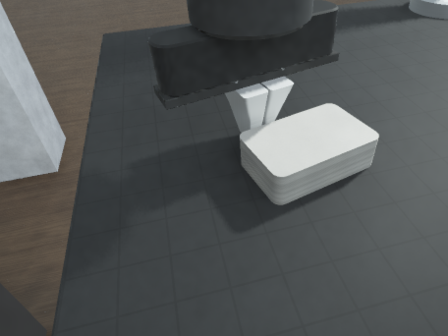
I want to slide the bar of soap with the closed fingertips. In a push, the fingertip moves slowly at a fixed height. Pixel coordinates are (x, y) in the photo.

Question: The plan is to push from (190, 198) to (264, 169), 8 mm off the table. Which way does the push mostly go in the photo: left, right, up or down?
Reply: right

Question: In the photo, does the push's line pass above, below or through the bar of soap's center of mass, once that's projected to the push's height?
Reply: Through it

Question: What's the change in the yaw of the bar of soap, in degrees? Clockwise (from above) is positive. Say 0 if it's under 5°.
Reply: 0
